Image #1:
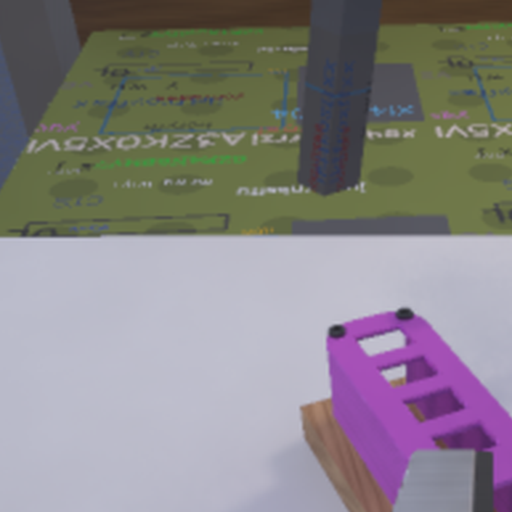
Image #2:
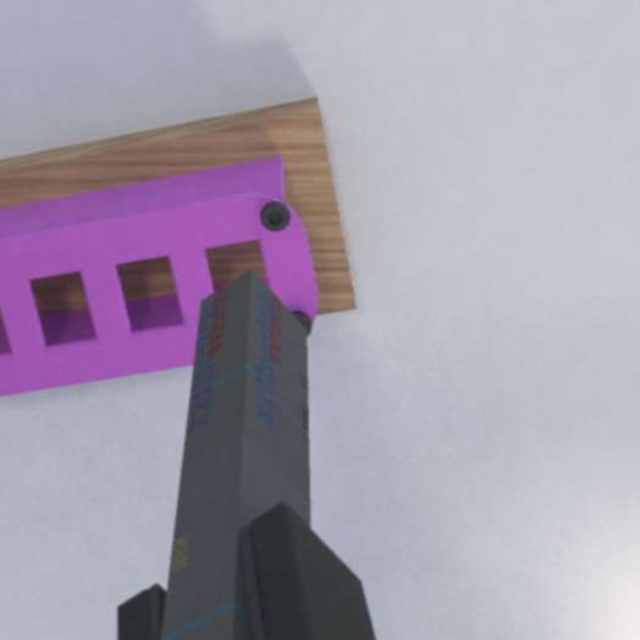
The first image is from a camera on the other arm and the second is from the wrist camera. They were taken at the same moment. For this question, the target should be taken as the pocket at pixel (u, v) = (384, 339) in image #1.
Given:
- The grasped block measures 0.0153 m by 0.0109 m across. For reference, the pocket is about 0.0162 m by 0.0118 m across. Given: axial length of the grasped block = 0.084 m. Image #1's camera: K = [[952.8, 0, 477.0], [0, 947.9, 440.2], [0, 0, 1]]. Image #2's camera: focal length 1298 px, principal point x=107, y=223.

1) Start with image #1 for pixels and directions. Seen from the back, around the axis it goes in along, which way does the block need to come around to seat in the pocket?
Clockwise

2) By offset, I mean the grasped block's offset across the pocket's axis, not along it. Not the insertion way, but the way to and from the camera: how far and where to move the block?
2.2 mm closer to the camera

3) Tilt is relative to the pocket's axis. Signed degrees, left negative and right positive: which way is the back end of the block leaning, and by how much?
+10.3°

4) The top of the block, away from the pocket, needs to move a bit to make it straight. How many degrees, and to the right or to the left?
10.3° to the left

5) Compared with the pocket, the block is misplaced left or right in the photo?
Left

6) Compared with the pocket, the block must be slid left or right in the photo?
Right

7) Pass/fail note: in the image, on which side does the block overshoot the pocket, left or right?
Left
